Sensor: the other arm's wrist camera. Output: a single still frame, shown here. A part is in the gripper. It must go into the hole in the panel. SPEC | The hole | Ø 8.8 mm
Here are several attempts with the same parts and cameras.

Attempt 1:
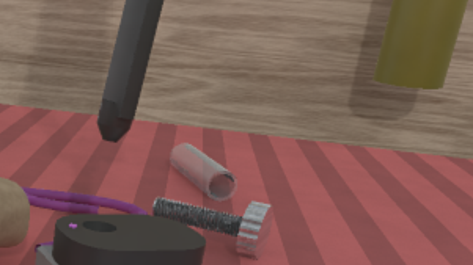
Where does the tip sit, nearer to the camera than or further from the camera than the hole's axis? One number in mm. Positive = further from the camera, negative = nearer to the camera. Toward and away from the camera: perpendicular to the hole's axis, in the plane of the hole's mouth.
-4.4

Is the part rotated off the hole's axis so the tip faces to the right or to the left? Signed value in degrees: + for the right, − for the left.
-5.9
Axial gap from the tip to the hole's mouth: 23.1 mm

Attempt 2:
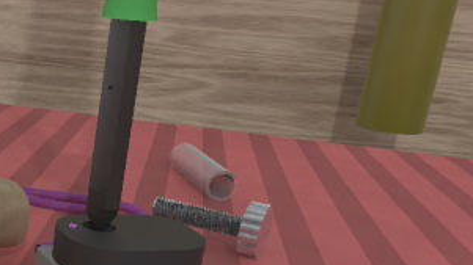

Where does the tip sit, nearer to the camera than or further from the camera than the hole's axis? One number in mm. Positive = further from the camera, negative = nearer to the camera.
-0.3

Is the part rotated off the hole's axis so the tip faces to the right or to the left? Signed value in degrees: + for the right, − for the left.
-0.1
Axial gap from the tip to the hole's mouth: 0.2 mm

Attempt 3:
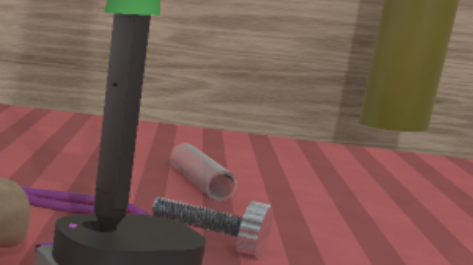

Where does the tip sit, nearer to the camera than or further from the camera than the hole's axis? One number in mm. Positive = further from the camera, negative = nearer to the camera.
-3.7

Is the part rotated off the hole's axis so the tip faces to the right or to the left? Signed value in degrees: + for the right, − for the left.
1.6
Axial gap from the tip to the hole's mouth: 1.3 mm

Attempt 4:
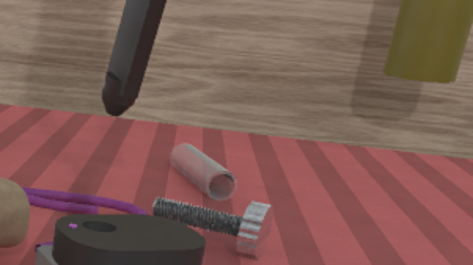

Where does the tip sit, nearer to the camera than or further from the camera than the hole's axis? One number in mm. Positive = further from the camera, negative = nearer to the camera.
-2.0

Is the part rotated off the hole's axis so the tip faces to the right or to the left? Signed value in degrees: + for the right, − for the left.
-7.7
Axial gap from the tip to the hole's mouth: 29.3 mm

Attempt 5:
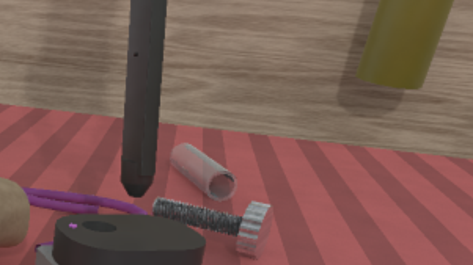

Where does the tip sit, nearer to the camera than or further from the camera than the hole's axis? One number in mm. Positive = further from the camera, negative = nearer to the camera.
3.9

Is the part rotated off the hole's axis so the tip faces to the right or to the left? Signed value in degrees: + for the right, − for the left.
4.7
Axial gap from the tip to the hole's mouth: 8.1 mm

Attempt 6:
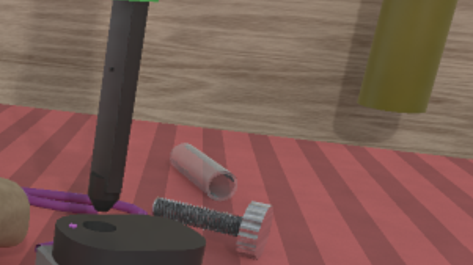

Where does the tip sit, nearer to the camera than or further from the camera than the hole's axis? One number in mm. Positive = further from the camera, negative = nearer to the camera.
0.0

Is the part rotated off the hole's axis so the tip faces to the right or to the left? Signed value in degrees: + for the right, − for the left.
0.0
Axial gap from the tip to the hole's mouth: 4.3 mm

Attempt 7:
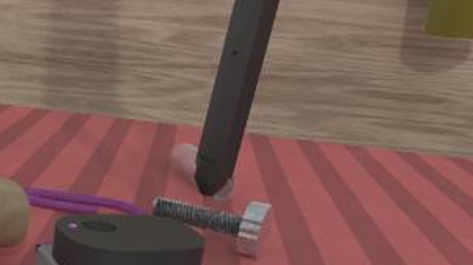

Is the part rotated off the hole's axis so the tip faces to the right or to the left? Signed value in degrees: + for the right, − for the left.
-3.5
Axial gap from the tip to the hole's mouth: 10.3 mm
